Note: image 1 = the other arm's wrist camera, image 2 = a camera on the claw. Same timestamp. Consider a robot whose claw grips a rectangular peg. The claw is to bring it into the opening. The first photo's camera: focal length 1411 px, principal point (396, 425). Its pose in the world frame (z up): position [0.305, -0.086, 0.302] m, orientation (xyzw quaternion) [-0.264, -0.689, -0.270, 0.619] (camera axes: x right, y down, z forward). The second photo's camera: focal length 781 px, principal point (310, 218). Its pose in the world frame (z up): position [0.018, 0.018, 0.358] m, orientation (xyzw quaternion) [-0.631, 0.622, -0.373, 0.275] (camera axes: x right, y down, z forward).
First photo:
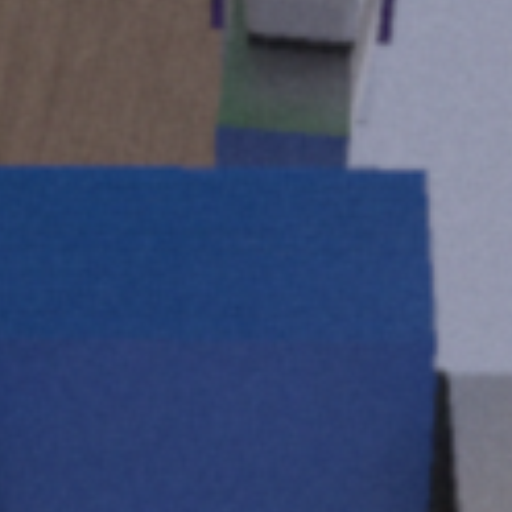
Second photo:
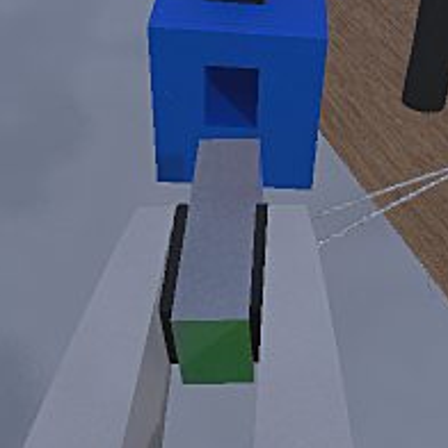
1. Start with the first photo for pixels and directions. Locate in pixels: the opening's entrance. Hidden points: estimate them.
(264, 331)
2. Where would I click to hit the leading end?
(280, 173)
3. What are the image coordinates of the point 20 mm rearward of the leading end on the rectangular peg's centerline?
(286, 93)
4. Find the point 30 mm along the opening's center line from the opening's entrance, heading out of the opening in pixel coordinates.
(276, 182)
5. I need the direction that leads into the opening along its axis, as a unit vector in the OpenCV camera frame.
[0.02, 0.68, -0.73]
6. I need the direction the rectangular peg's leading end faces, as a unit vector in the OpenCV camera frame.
[0.02, 0.68, -0.73]
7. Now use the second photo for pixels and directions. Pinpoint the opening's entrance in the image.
(231, 97)
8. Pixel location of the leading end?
(232, 171)
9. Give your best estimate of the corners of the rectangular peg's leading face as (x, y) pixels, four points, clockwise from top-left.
(199, 139), (259, 138), (263, 200), (207, 201)
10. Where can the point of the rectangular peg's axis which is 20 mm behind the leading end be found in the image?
(226, 235)
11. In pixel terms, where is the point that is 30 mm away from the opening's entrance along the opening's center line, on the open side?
(222, 176)
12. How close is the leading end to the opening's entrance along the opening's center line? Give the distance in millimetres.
29 mm
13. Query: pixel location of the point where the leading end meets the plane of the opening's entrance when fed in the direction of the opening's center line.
(240, 96)
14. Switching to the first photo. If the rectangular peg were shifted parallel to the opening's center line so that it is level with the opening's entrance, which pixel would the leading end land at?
(269, 316)
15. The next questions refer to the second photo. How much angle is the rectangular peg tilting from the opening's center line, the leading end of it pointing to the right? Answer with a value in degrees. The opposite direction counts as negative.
0
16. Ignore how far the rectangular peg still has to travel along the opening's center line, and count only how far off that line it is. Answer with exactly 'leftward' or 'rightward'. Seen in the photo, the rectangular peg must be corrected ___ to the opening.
leftward
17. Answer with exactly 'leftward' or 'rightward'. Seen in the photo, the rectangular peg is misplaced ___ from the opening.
rightward
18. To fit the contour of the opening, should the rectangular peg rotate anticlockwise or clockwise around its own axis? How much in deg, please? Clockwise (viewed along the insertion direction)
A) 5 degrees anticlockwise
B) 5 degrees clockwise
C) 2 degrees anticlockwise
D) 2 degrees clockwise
B
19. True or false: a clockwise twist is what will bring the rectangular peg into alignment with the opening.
True
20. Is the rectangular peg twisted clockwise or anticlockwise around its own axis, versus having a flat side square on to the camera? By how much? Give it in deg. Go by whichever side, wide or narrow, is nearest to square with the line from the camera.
8 degrees anticlockwise
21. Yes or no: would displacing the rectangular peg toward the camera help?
No
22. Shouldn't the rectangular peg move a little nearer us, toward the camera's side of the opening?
No
